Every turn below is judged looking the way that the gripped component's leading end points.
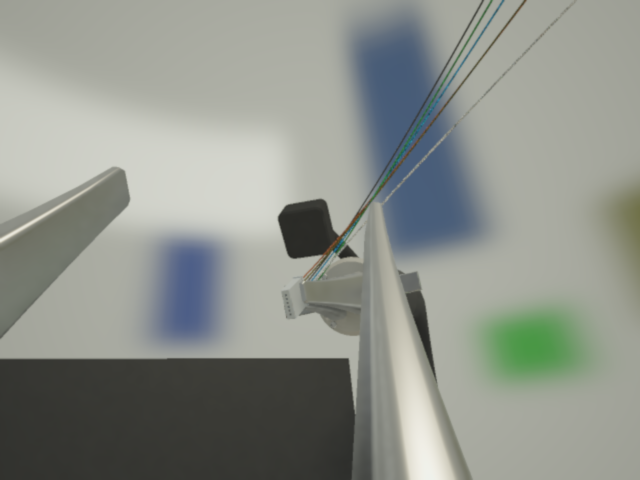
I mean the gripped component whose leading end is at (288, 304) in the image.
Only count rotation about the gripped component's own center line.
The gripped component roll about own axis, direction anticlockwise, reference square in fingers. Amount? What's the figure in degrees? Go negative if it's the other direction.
6
